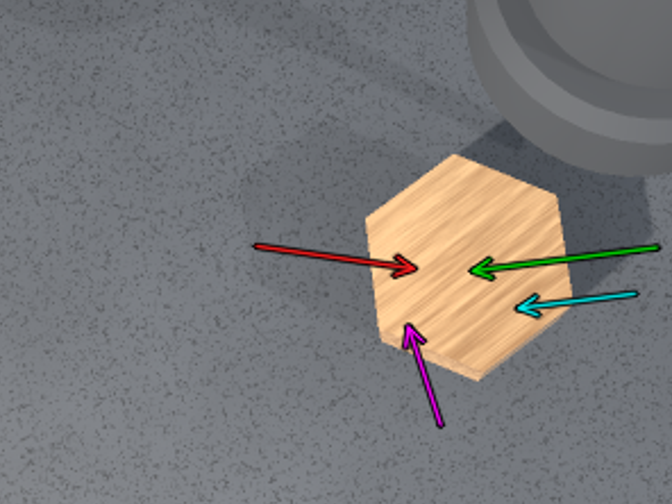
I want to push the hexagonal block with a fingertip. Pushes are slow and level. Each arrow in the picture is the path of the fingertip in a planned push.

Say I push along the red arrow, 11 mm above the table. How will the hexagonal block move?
It slides along with almost no turn.
